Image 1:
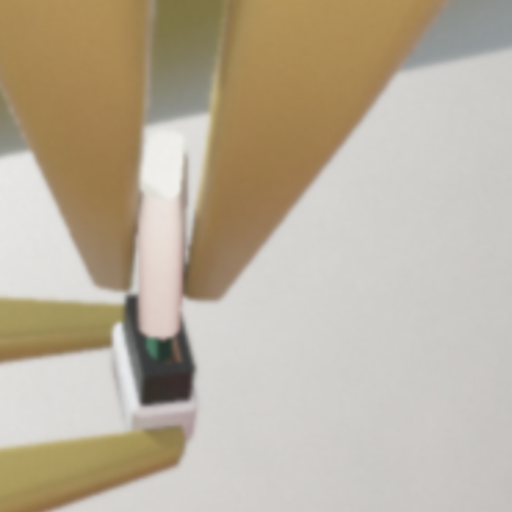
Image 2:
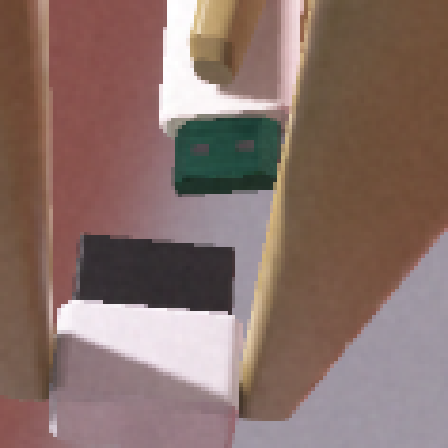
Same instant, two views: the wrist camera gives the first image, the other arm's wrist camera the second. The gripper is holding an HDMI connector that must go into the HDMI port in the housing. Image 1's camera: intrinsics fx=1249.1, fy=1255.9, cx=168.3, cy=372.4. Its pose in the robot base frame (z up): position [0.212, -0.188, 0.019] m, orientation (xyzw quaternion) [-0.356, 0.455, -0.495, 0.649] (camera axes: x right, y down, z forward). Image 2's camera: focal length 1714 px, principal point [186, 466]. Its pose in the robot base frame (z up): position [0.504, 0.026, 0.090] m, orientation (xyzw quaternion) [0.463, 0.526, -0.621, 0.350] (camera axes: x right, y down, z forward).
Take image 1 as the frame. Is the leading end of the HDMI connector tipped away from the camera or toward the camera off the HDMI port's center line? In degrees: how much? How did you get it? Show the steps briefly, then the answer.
If it were straight, the HDMI connector would be seen about 38° from end-on
It's seen about 38° from end-on
Its back end leans 38 - 38 = 0°
Final answer: 0°

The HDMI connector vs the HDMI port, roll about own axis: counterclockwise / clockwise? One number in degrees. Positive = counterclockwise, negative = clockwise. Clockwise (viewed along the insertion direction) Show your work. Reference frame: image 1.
Across its leading end, its midline runs from [149, 328] to [174, 330]
Matched to the HDMI port, that would run from [150, 331] to [174, 327]
So it's rolled about 16° clockwise
Final answer: -16

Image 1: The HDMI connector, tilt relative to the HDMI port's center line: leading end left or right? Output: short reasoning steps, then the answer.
Leading end at [162, 329]
30 mm back along its center line: [163, 214]
If it were straight, that would be at [176, 215]
The difference has a component of 13.1 px left
At about 6.22 px/mm, that's 13.1 / 6.22 = 2.1 mm
Its back end leans asin(2.1 / 30) = 4° that way, so its leading end points right
Final answer: right

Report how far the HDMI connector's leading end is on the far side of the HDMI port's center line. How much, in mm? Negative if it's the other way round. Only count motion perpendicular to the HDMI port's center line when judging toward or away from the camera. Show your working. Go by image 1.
Image 1: leading end at [162, 329], HDMI port at [159, 331]
Image 2: leading end at [225, 185], HDMI port at [156, 262]
Let g be the gap along the axis, d the offset away from image 1's camera, and s the offset to the right in image 1
s ≈ 0.4 mm
In image 1 it looks 0.4 mm out along the axis: 0.61 g + 0.79 d = 0.4
In image 2 it looks 10.9 mm out along the axis: 0.85 g - 0.15 d - 0.51 s = 10.9
Solving: g = 11.6 mm, d = -8.4 mm
Final answer: -8.4
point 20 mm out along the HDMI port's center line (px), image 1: [168, 263]
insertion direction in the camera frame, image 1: [-0.08, 0.58, 0.81]
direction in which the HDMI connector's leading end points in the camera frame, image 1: [-0.01, 0.59, 0.81]
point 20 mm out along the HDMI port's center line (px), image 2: [167, 135]
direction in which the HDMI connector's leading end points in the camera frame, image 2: [-0.05, 0.93, -0.37]
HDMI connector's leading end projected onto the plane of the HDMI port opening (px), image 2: [220, 260]
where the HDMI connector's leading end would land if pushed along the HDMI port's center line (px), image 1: [157, 367]

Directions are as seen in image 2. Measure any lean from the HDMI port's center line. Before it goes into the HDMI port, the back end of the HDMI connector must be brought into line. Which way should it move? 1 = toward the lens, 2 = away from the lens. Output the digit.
2

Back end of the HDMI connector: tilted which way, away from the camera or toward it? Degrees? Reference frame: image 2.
Toward the camera, 4°
